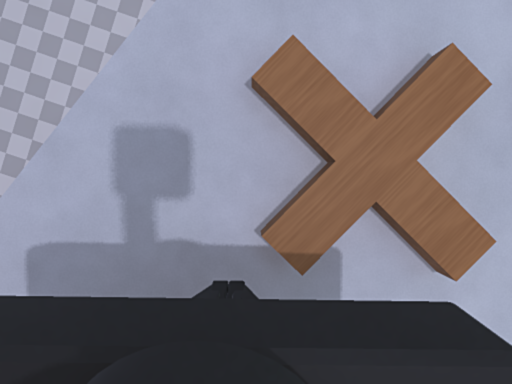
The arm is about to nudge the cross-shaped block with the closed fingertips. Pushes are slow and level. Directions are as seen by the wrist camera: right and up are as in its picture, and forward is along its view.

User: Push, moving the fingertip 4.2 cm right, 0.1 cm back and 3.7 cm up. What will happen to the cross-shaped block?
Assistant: It slides along with almost no turn.

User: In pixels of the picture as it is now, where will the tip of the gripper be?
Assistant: (312, 217)

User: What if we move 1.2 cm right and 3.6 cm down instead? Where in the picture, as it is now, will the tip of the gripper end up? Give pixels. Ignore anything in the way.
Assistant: (252, 362)
